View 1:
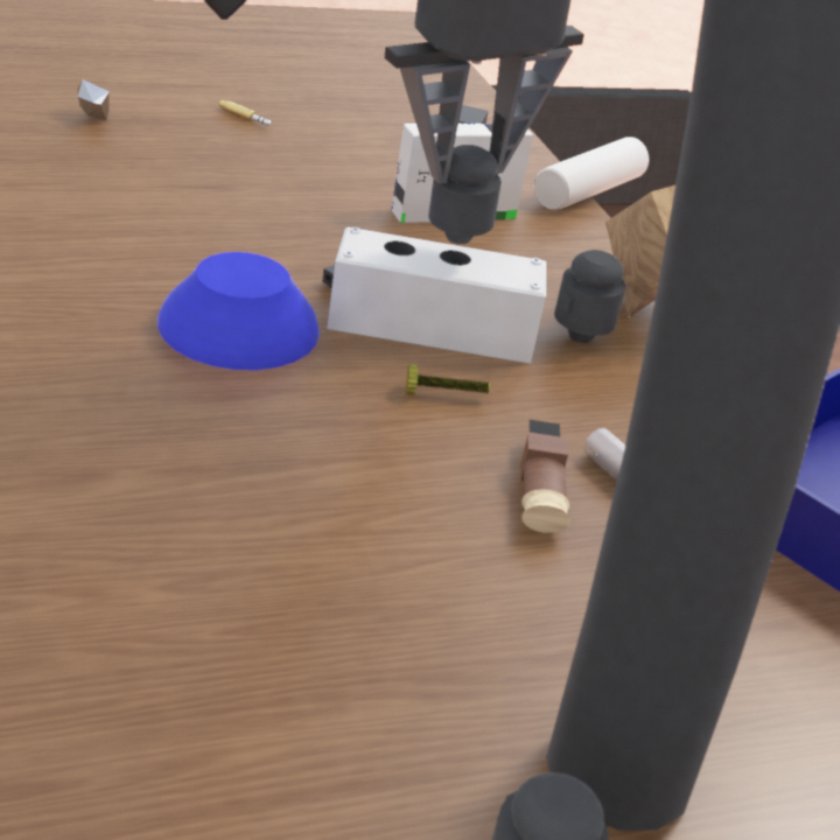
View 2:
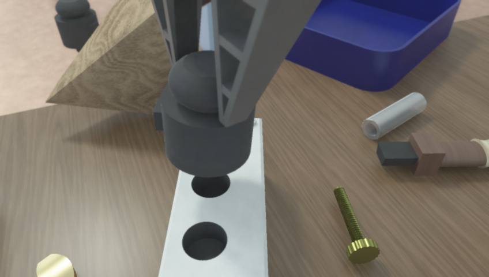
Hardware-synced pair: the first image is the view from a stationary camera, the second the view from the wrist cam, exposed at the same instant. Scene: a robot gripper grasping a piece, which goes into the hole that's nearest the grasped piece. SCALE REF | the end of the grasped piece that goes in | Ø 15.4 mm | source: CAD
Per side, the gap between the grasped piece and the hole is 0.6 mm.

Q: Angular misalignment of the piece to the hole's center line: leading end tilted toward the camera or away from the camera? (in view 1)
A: Away

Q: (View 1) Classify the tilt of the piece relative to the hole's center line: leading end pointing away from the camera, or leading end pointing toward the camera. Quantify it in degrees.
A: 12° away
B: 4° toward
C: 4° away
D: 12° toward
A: C

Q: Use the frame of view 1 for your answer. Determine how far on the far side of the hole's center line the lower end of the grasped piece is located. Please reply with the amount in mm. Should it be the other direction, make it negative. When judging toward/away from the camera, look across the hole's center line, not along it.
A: 0.3

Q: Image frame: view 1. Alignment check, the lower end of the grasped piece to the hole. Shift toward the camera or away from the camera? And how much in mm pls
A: Toward, 0.3 mm
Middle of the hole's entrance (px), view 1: (455, 257)
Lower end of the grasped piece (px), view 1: (458, 238)
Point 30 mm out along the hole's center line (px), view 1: (465, 203)
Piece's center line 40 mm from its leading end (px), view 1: (469, 166)
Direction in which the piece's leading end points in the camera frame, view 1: [-0.11, 0.78, 0.61]
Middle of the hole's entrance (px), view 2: (210, 182)
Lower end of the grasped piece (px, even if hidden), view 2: (208, 165)
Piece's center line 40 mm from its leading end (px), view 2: (209, 81)
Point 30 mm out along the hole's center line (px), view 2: (206, 127)
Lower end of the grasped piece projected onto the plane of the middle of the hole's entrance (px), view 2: (210, 183)
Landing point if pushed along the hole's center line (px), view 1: (454, 257)
